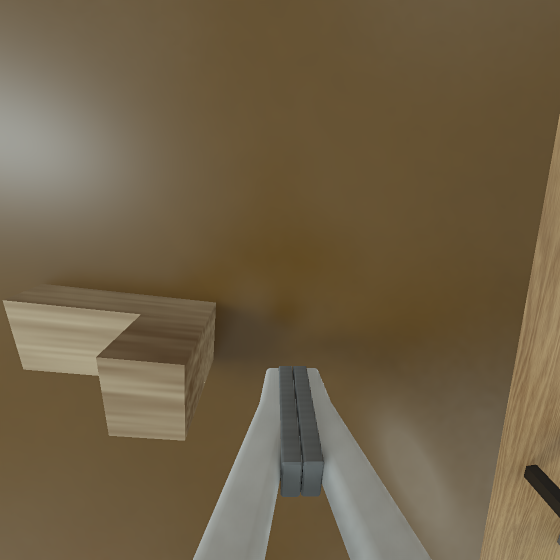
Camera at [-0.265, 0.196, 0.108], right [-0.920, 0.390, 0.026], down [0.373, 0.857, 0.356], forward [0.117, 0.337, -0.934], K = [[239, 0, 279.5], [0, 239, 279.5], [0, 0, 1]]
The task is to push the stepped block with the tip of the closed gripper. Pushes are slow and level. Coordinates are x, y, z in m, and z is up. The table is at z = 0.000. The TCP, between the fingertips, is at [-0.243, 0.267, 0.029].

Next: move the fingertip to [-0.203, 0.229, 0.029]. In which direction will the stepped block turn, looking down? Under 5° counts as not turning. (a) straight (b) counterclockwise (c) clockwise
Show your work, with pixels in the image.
The push goes from [291, 379] to [158, 340].
In the image, it goes mostly left.
The center of mass is at [135, 346]. Projected to the push's height, it's at [119, 364].
The push's line passes above the center of mass.
Pushing left, above the center of mass, turns it counterclockwise.
Answer: b
